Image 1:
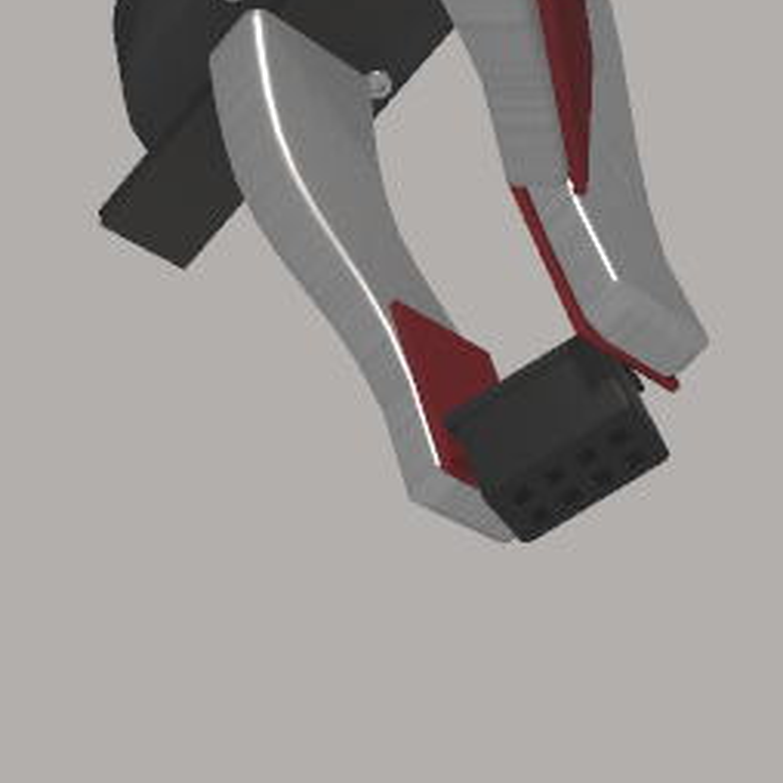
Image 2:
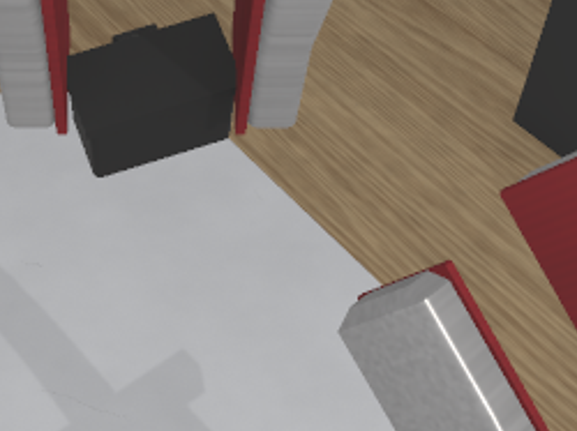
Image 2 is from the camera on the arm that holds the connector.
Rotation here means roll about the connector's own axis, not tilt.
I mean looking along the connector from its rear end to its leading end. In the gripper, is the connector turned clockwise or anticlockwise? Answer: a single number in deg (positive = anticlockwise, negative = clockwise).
19
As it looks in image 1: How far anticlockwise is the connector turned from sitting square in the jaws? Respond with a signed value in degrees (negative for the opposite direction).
-19
